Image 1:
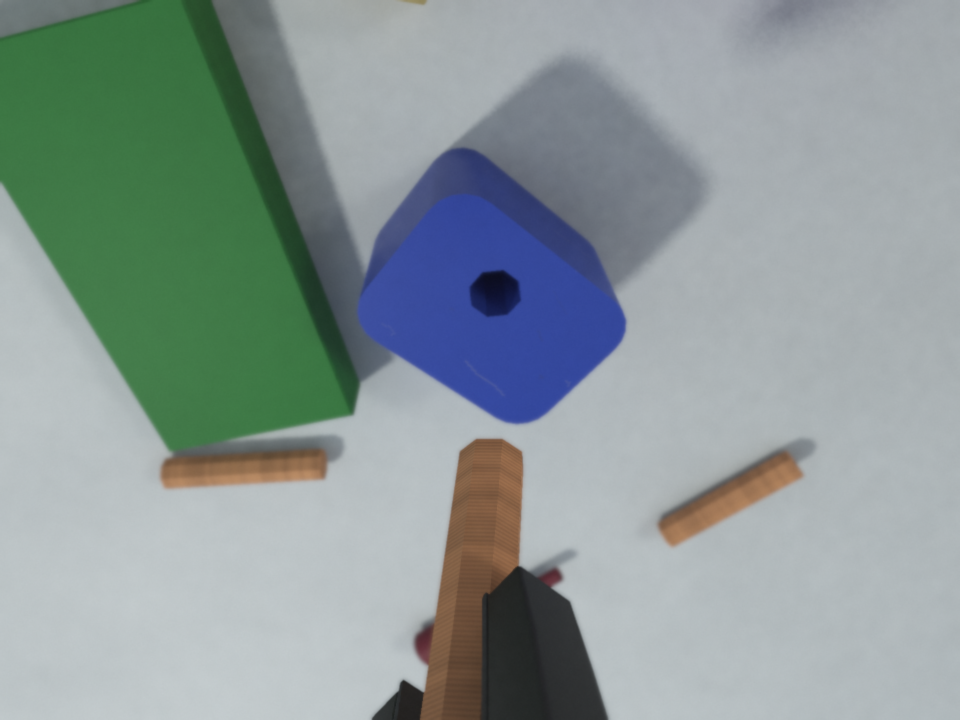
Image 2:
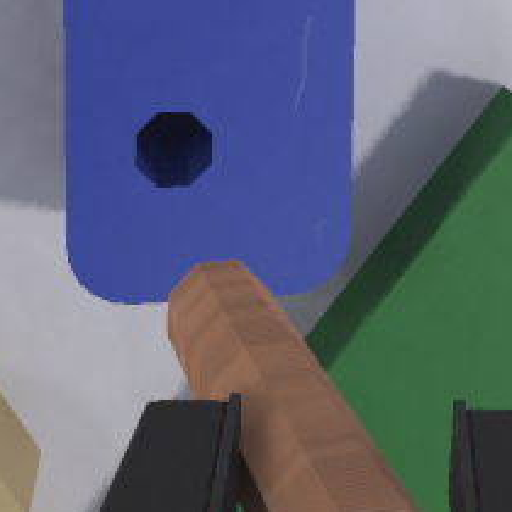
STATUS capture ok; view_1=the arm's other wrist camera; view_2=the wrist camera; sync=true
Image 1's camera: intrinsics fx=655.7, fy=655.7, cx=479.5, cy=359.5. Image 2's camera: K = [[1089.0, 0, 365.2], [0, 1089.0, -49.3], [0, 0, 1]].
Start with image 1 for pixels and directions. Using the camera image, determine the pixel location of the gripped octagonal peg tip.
(491, 458)

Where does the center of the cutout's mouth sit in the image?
(495, 293)

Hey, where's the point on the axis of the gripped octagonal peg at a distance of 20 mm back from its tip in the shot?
(481, 570)

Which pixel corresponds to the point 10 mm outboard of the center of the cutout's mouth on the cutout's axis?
(497, 315)

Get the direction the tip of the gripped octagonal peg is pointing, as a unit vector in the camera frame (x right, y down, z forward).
[0.09, -0.64, 0.76]

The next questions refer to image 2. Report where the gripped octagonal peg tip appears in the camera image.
(215, 307)

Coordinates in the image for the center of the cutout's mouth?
(173, 149)

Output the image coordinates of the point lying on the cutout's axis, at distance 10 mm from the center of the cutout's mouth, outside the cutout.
(174, 169)

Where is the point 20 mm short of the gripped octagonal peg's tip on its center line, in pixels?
(269, 403)

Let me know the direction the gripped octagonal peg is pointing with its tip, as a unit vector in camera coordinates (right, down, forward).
[-0.35, -0.10, 0.93]

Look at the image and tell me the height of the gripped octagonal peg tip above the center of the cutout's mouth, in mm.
54

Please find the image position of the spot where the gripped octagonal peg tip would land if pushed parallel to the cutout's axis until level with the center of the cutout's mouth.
(198, 157)

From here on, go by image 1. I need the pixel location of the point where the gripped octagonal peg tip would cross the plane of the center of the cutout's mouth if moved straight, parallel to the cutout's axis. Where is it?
(480, 301)

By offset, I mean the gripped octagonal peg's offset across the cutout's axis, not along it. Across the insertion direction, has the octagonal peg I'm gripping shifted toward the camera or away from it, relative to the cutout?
It has shifted away from the camera.

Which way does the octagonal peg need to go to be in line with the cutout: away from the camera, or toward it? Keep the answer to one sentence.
It needs to go toward the camera.

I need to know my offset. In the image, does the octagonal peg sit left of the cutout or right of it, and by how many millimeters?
Left of it, 3 mm

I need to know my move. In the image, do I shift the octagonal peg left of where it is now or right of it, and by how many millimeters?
Right of it, 3 mm

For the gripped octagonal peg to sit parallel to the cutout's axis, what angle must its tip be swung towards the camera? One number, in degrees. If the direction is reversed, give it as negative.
-7

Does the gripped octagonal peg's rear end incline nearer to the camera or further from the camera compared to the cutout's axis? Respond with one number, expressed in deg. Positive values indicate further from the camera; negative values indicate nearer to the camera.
7

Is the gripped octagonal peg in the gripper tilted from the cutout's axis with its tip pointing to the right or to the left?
right

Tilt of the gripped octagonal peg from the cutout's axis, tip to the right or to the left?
right

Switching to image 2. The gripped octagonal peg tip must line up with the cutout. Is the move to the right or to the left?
left

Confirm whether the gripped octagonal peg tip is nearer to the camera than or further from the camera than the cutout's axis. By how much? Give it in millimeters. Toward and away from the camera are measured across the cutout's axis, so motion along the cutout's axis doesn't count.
2 mm further

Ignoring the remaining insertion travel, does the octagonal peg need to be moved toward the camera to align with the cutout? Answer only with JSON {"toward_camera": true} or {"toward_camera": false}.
{"toward_camera": true}
